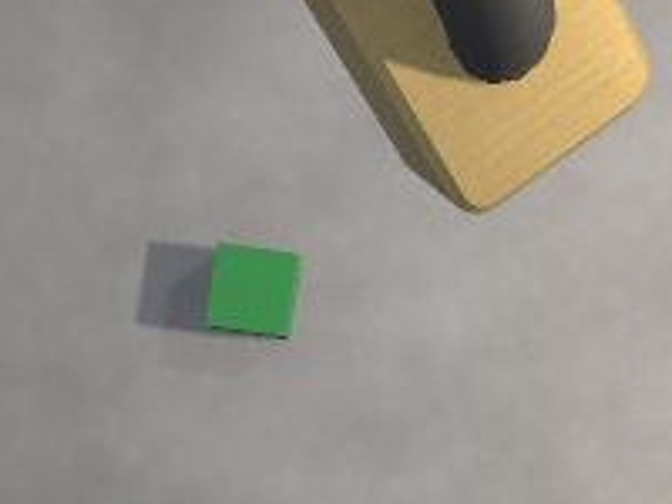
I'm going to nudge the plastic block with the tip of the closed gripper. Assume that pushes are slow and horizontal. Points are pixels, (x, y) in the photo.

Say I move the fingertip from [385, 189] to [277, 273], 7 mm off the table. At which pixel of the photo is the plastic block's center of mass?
[254, 292]

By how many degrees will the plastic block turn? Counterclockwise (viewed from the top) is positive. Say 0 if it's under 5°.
0
